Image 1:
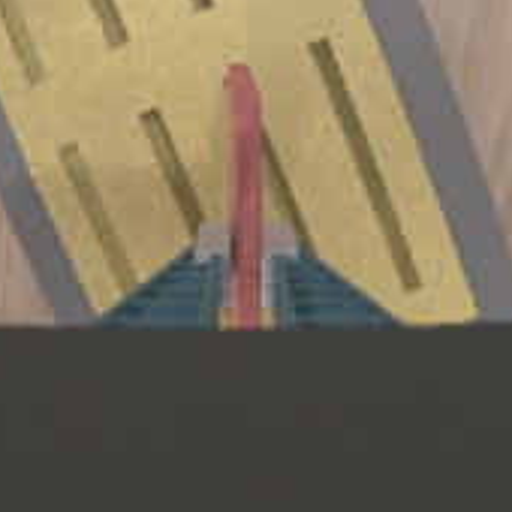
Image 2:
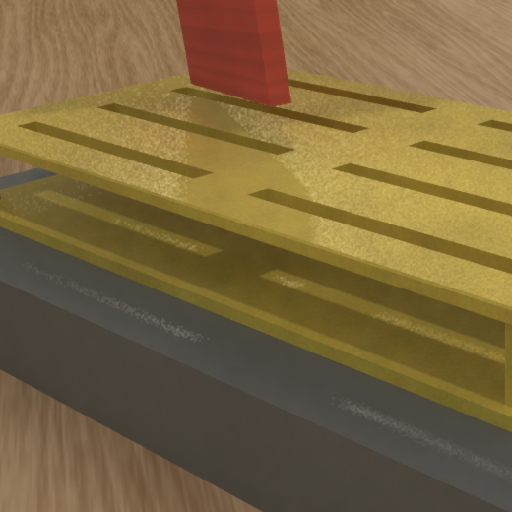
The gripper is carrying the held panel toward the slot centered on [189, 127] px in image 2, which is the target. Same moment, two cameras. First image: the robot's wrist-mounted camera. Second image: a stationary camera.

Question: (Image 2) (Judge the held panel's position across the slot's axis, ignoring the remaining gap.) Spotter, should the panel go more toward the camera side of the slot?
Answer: Yes
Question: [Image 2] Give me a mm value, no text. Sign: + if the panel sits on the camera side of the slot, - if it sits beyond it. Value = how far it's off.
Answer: -2
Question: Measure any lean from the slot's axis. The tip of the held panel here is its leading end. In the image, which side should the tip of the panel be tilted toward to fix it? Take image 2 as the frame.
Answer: Left
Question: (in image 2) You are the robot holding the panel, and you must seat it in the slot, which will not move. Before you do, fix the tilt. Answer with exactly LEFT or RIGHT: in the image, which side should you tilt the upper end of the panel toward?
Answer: RIGHT
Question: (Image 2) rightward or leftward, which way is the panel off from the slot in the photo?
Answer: rightward
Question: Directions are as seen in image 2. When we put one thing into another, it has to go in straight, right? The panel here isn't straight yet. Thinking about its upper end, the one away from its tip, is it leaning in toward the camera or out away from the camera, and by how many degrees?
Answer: Out away from the camera, 6 degrees.
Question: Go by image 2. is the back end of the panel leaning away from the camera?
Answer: yes
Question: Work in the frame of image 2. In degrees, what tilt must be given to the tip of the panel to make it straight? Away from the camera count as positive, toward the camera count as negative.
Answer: +6°
